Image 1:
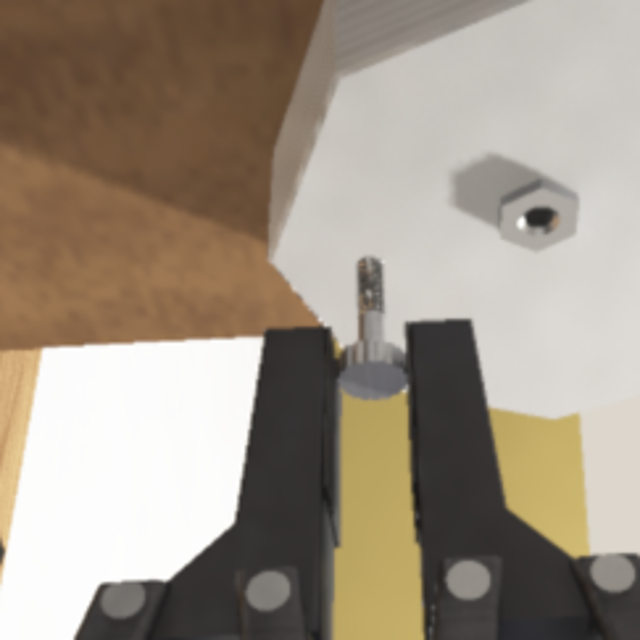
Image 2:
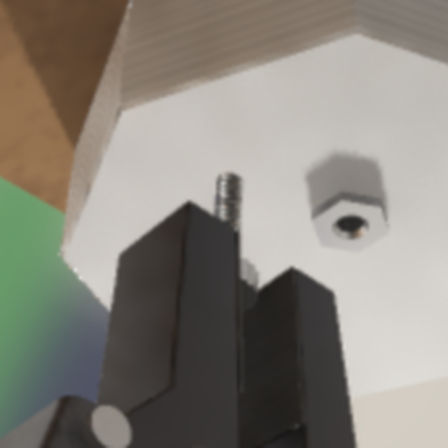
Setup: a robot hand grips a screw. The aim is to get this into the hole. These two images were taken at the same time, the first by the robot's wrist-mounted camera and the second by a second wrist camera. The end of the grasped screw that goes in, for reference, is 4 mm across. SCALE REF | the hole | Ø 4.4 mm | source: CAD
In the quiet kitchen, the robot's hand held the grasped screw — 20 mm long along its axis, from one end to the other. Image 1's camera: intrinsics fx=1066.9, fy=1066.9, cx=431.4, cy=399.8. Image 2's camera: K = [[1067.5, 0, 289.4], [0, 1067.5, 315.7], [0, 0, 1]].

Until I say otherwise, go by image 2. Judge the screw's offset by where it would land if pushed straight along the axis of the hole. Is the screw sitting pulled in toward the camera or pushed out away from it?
Pulled in toward the camera, 17.3 mm.
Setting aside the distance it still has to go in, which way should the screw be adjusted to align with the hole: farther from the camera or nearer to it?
Farther
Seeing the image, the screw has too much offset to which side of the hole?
The left
